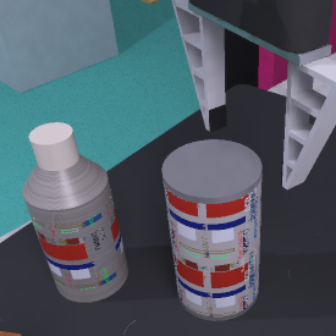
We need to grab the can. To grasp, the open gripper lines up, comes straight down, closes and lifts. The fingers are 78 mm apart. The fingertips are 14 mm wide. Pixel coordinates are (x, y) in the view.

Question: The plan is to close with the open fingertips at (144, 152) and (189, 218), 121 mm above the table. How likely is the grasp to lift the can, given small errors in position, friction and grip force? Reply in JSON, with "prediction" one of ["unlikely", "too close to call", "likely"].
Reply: {"prediction": "unlikely"}
